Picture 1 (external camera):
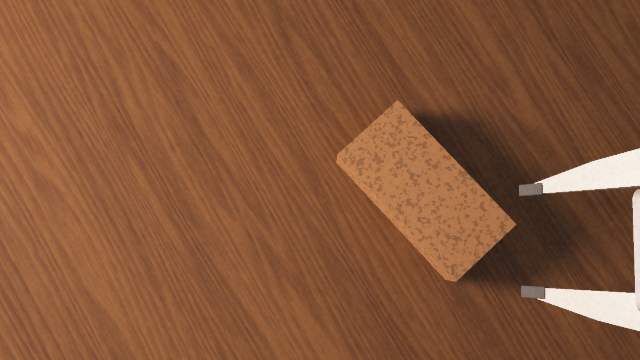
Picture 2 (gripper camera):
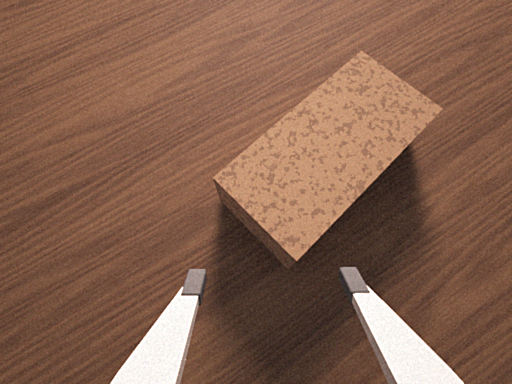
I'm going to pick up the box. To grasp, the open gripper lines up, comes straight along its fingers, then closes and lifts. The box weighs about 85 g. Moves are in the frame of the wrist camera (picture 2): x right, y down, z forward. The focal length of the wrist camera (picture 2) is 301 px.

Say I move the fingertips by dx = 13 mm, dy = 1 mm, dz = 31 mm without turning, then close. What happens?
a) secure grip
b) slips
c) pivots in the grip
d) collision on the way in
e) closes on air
b

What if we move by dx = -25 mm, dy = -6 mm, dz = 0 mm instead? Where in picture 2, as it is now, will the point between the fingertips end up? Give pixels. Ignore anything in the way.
(224, 262)

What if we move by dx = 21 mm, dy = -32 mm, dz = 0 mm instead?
(313, 212)

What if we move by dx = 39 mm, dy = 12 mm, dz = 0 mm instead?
(347, 297)
